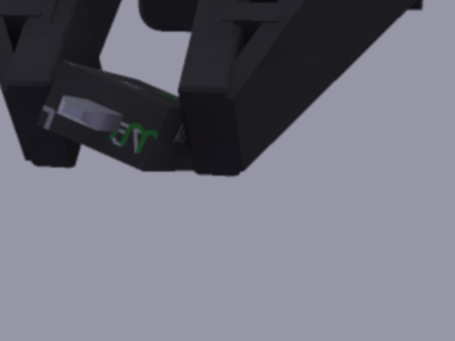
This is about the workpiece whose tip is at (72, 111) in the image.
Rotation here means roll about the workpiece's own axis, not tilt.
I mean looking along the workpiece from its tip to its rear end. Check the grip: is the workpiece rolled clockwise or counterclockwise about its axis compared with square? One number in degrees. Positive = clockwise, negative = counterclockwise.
20

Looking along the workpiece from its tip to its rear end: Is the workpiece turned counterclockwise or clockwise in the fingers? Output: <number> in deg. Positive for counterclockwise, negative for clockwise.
-20
